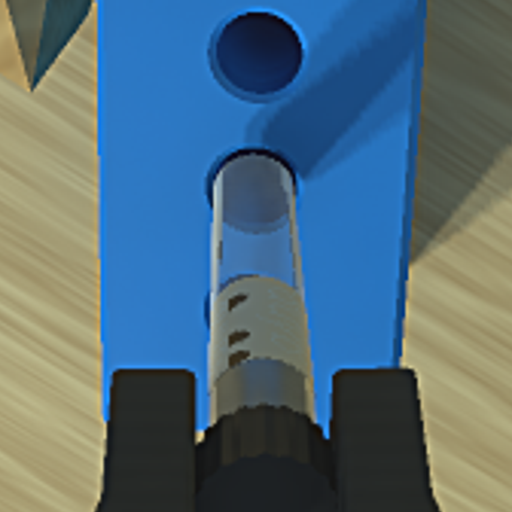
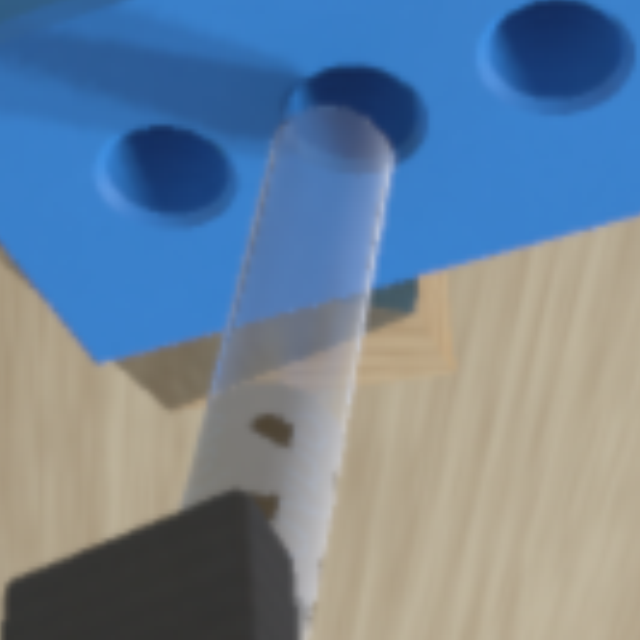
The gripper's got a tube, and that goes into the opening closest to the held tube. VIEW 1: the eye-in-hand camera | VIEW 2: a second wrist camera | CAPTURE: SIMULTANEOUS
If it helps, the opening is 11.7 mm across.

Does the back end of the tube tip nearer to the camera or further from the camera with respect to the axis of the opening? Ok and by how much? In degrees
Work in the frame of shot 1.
nearer, 2.5 deg

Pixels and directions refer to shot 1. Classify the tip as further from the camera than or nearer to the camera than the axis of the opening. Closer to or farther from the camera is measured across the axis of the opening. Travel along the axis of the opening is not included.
nearer

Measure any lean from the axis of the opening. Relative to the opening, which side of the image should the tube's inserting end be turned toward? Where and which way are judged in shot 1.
Right

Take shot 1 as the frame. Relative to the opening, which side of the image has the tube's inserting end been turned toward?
Left

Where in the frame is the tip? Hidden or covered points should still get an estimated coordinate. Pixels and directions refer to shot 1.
(253, 189)

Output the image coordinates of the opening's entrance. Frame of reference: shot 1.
(254, 189)

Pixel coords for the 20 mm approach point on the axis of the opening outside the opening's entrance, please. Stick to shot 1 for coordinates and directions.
(235, 252)

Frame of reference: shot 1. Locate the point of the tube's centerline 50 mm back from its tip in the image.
(260, 376)

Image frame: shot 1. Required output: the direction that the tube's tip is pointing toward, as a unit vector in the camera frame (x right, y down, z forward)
[0.00, -0.34, 0.94]

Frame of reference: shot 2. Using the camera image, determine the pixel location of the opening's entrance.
(353, 120)

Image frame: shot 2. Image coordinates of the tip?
(332, 151)

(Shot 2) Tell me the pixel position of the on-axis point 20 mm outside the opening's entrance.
(340, 280)

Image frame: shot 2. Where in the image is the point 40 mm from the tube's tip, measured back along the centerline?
(266, 461)

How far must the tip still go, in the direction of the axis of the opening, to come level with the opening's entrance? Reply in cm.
0.4 cm

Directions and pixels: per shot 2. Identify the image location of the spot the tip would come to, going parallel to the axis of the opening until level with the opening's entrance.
(335, 123)

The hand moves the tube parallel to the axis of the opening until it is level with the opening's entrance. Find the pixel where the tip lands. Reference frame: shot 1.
(257, 178)
